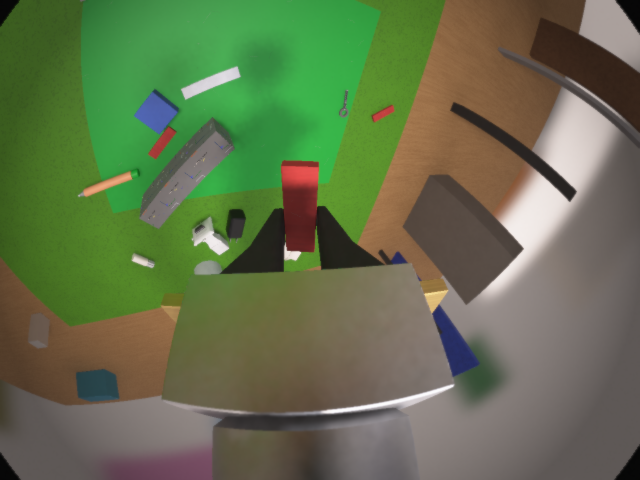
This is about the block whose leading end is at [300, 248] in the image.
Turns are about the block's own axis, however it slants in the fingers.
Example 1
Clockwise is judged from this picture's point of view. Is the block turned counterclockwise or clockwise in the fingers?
Clockwise
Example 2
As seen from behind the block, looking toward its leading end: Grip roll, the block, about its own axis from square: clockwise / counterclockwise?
Clockwise
